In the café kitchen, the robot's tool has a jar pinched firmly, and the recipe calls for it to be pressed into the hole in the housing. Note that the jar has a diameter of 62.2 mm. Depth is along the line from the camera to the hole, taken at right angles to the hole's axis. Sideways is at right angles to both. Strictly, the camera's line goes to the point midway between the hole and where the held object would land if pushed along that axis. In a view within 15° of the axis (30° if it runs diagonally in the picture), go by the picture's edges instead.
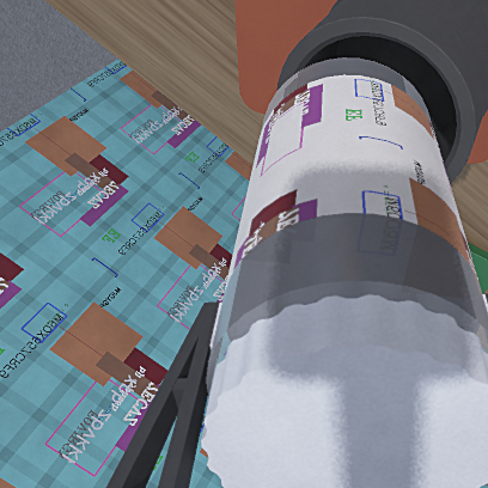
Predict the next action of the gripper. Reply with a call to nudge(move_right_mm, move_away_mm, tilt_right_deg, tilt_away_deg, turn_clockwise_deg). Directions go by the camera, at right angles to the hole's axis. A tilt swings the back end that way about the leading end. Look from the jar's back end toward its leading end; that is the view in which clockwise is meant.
nudge(4.3, -4.5, -16, 12, 0)
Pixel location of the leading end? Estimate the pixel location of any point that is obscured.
(346, 137)
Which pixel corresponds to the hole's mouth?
(370, 121)
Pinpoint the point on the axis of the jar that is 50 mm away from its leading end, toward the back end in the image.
(349, 214)
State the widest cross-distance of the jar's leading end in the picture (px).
157 px
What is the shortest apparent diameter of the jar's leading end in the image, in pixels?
141 px
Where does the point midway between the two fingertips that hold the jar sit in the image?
(352, 306)
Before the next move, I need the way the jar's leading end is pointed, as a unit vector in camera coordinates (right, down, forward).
[-0.01, -0.59, 0.81]
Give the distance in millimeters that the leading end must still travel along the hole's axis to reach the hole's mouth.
11.1 mm
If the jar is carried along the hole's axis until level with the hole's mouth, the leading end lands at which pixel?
(356, 124)
